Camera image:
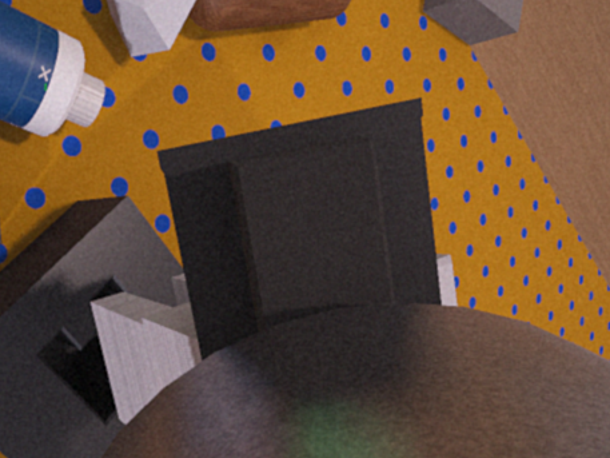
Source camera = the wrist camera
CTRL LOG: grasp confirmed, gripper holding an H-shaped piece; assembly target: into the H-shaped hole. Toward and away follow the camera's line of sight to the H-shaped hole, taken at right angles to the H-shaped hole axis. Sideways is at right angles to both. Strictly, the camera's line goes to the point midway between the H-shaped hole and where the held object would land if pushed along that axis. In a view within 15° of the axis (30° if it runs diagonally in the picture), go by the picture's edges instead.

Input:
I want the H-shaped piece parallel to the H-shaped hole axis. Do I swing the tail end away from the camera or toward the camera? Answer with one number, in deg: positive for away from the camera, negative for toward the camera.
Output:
+6
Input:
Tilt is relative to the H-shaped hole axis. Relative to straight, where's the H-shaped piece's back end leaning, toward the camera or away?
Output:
It's leaning toward the camera.
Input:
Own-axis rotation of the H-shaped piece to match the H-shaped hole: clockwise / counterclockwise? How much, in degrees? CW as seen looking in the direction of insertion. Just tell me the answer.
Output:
counterclockwise, 28°
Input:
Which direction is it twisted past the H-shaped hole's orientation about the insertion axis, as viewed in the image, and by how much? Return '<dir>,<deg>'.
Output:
clockwise,28
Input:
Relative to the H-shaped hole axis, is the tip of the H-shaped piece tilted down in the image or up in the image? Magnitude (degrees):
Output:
up, 3°
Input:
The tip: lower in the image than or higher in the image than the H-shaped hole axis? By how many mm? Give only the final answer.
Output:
higher, 8.0 mm
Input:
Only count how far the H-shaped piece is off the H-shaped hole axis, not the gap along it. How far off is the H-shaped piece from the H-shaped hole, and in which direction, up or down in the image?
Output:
8.0 mm up
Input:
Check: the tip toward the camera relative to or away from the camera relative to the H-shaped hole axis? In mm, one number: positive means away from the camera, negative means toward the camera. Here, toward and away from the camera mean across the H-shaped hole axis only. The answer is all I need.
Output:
-4.5
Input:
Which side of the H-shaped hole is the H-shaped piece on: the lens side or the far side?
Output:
the lens side
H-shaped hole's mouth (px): (110, 350)
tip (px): (159, 341)
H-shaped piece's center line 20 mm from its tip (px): (190, 355)
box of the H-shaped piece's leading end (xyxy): [97, 277, 214, 408]
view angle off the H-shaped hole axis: 28°
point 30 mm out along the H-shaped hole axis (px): (154, 368)
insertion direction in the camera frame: [-0.55, -0.06, 0.83]
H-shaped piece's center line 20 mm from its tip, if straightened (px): (198, 353)
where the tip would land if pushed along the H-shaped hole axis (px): (107, 324)
